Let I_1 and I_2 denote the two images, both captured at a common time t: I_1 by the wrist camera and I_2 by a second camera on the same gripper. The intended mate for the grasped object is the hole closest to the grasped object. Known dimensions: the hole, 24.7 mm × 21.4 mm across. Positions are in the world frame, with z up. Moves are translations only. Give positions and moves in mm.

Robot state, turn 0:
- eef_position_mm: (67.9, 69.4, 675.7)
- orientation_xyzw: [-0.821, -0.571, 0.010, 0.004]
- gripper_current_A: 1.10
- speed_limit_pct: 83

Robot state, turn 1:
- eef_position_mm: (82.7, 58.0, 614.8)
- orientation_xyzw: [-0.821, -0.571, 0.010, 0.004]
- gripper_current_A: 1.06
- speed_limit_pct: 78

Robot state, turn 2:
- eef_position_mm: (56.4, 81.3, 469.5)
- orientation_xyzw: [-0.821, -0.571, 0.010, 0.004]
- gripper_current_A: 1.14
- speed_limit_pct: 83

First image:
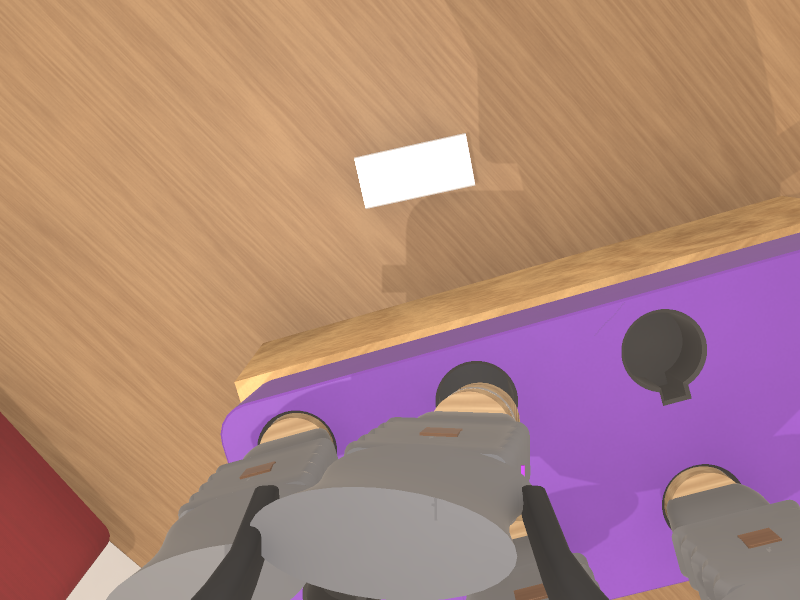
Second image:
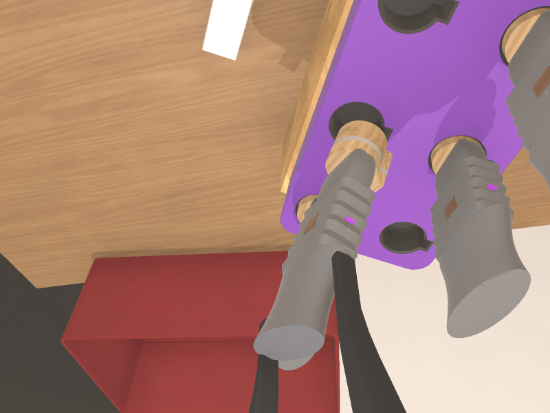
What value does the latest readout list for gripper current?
1.14 A

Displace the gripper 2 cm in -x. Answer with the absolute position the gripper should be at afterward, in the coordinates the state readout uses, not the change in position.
(36.4, 81.3, 469.5)

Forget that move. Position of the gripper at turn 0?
(67.9, 69.4, 675.7)
